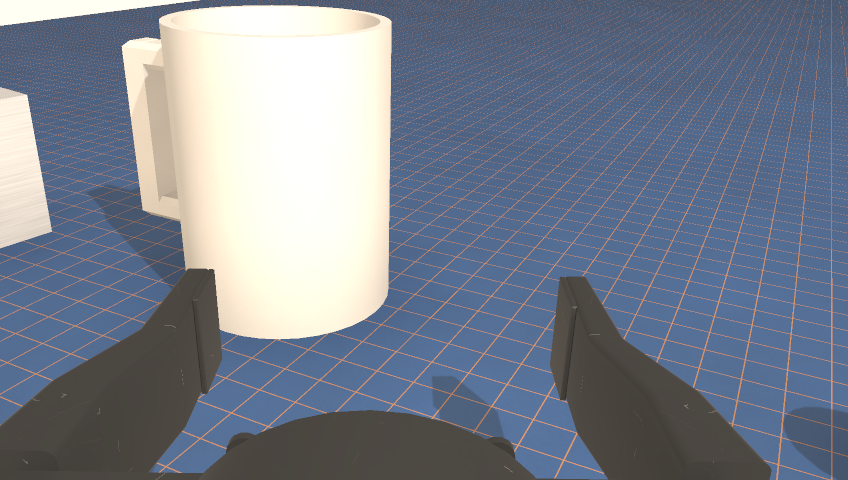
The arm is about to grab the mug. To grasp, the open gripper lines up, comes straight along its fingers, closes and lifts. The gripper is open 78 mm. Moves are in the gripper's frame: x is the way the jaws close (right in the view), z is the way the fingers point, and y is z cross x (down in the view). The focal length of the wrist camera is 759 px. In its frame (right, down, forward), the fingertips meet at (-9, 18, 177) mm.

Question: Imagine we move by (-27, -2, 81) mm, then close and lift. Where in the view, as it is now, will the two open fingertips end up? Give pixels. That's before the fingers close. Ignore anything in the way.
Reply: (193, 187) and (431, 192)

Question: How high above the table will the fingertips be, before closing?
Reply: 43 mm

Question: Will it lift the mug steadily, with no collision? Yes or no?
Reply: No
